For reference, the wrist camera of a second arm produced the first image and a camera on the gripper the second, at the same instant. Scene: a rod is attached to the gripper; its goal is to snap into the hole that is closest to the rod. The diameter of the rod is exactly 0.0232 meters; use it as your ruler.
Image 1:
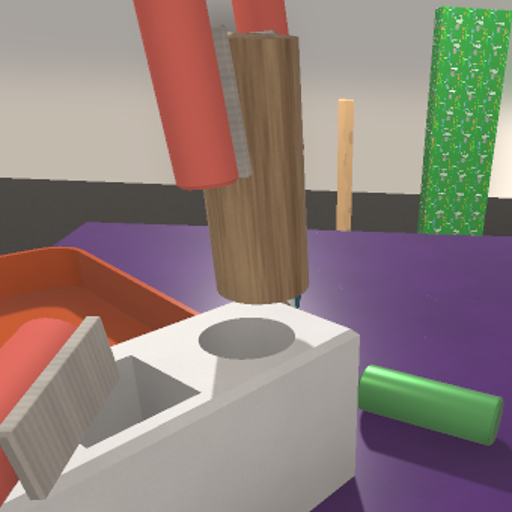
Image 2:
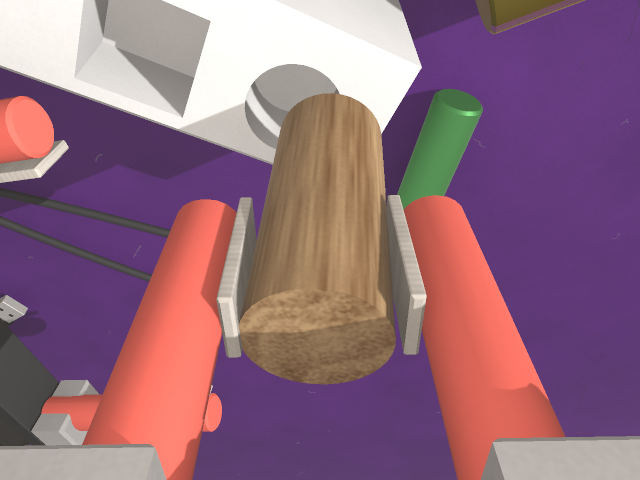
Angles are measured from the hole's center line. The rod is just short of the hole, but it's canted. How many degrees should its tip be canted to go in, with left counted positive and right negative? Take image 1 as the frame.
+2°

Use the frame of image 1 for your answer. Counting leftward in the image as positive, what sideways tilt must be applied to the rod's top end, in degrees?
-2°

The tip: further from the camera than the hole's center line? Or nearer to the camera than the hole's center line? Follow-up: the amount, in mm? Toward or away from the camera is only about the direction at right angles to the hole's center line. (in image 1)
7.3 mm further

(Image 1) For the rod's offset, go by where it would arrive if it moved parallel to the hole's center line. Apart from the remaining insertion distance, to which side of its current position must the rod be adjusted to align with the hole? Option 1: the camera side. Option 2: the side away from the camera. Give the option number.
1

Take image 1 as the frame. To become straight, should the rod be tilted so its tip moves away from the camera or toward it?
It should be tilted so its tip moves toward the camera.

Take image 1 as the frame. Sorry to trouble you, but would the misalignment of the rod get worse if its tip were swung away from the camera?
Yes
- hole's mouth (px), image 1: (247, 337)
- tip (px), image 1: (263, 284)
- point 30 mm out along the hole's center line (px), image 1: (239, 218)
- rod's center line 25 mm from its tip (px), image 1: (254, 185)
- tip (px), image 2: (330, 140)
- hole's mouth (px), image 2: (294, 111)
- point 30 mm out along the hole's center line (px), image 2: (289, 187)
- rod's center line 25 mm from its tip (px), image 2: (325, 210)
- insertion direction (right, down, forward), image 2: [0.00, -0.69, 0.73]
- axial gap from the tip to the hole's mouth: 11.1 mm
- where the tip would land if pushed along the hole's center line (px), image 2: (329, 116)
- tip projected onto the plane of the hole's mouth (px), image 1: (265, 323)

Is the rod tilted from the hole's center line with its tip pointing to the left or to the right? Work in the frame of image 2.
right

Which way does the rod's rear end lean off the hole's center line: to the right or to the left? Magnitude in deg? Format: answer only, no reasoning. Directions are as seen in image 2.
3° left
